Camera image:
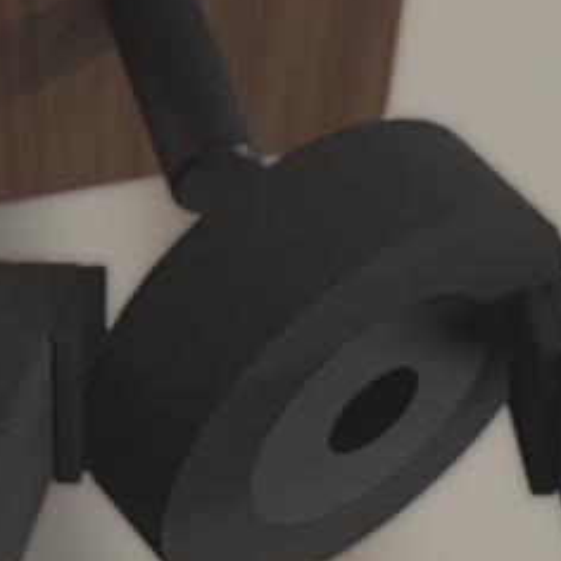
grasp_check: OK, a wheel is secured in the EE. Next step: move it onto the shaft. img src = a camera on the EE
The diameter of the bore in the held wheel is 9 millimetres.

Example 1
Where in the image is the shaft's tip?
[220, 185]
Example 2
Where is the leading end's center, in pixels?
[282, 314]
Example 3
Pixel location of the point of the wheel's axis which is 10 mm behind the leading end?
[360, 397]
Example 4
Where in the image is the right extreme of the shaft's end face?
[260, 170]
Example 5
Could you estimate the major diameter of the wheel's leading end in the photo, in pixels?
502 px
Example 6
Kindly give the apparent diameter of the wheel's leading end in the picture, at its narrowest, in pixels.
239 px
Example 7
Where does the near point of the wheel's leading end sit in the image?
[239, 175]
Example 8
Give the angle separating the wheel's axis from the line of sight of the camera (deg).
62 degrees
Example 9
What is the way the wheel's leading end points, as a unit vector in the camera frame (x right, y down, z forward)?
[-0.63, -0.65, 0.42]
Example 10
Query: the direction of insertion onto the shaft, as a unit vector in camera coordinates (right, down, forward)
[-0.32, -0.77, 0.55]
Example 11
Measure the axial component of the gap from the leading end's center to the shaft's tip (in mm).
17 mm
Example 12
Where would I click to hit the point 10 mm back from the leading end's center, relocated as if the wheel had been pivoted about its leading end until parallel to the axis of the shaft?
[320, 412]
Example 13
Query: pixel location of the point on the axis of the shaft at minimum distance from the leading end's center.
[278, 337]
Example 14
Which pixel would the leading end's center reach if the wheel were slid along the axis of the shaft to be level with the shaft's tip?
[222, 161]
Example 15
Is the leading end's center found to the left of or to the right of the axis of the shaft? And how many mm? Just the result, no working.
Right, 1 mm
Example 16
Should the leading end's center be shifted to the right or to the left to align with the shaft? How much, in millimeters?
Left, 1 mm
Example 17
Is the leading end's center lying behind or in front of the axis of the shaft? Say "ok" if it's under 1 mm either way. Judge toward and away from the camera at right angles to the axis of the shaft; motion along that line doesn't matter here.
In front
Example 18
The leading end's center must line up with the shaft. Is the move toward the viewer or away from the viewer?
Away
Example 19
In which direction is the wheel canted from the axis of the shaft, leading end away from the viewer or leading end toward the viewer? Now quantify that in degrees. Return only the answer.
Toward, 6 degrees
